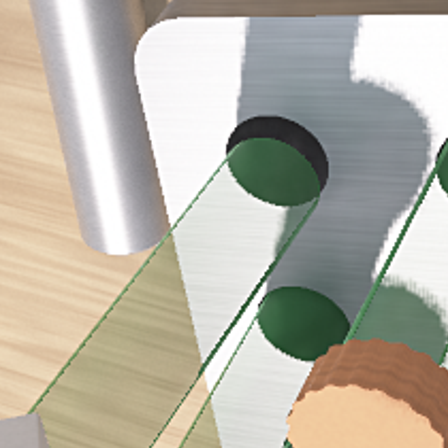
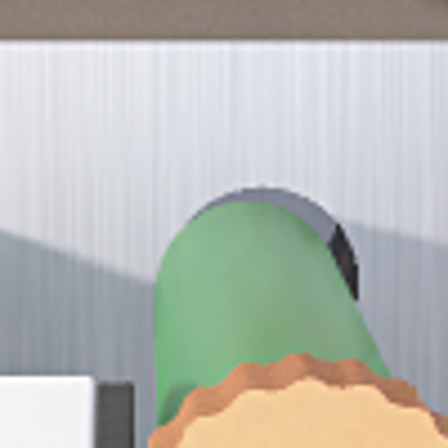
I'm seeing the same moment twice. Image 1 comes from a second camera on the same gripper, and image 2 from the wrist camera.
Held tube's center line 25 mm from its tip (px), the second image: (257,336)
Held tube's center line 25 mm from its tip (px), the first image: (203,275)
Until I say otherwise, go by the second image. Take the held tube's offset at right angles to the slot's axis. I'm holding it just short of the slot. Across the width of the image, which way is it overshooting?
To the left.
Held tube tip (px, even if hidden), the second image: (247,291)
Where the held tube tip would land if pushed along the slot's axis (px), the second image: (247,286)
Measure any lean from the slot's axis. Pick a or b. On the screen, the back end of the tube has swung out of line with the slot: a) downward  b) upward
b
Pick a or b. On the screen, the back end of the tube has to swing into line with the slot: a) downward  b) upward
a
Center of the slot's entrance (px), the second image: (262,282)
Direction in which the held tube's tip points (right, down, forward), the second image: [-0.03, -0.13, 0.99]
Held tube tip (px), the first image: (273,178)
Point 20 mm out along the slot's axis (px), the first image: (227,240)
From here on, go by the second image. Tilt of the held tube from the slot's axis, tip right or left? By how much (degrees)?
2° left
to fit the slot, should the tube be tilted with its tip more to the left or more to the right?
right
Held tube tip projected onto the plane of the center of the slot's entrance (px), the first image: (279,169)
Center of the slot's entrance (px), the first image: (276,162)
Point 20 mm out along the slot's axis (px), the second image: (264,326)
